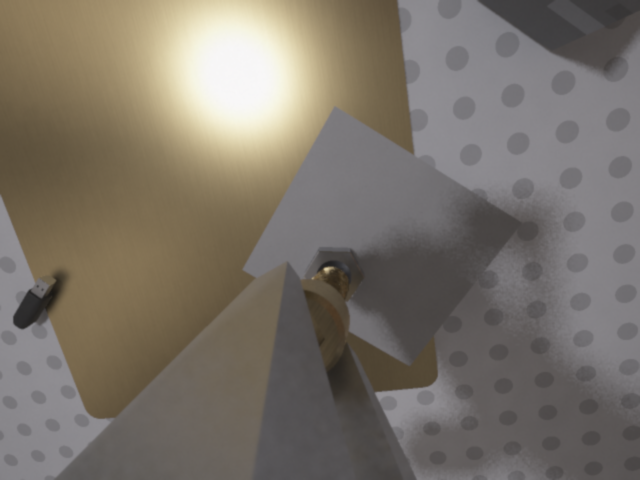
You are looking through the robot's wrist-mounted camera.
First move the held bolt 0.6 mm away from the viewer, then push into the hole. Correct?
Not yet. Tilt the held bolt's tail end 6° to the right and 9° away from the viewer, pivoting on its tip. Then make that move, and slide it straight in.
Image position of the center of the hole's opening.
(333,277)
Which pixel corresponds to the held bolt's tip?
(331,284)
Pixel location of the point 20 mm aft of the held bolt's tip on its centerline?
(324,295)
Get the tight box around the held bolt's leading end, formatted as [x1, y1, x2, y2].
[315, 267, 348, 300]
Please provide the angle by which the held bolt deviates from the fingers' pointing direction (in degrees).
21
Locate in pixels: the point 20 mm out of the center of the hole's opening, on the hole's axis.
(331,294)
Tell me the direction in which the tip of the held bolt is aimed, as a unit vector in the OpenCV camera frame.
[0.17, -0.09, 0.98]
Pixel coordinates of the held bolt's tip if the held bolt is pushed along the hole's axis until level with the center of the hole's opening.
(332,275)
